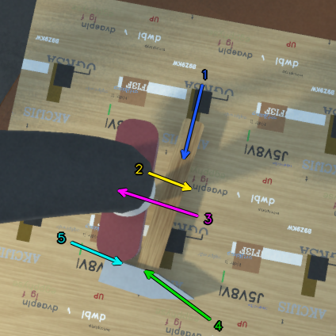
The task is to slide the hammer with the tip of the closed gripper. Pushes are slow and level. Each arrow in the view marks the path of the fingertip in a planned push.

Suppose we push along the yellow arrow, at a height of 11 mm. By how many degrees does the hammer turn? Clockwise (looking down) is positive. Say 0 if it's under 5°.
19
